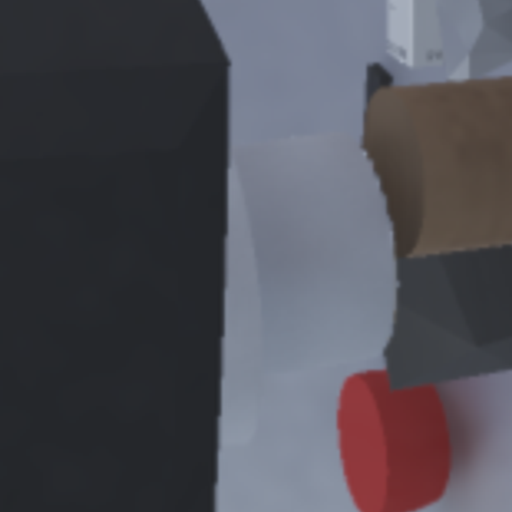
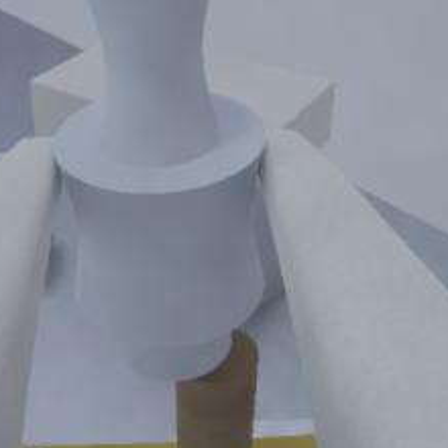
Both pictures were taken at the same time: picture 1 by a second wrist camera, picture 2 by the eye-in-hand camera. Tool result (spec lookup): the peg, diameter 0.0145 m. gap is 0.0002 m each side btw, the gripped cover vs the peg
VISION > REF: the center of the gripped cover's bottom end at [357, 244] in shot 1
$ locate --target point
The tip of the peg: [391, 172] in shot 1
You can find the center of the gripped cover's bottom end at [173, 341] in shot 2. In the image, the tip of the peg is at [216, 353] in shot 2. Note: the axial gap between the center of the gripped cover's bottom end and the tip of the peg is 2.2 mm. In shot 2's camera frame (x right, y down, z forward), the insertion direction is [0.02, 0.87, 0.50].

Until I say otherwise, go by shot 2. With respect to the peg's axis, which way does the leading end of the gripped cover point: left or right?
Right
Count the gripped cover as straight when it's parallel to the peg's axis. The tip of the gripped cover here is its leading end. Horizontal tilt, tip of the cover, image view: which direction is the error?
Right
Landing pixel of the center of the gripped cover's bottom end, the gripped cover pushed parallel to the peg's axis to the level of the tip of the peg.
[173, 350]
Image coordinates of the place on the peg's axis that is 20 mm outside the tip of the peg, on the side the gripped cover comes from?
[218, 262]
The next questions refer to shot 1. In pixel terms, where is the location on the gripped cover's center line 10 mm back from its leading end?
[248, 261]
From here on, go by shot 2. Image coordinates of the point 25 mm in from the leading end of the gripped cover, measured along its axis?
[165, 222]
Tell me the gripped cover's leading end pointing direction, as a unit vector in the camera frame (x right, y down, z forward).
[0.06, 0.87, 0.50]
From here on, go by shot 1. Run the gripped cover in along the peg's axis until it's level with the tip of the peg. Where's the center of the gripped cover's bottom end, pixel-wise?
[380, 241]
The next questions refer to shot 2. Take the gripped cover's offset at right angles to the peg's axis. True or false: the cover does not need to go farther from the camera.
True
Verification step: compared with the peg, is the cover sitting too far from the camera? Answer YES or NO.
YES
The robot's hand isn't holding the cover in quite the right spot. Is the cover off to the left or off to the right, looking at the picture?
It's off to the left.
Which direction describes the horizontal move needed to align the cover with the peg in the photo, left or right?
Right
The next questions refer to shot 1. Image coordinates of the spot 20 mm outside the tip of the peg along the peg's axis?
[163, 198]
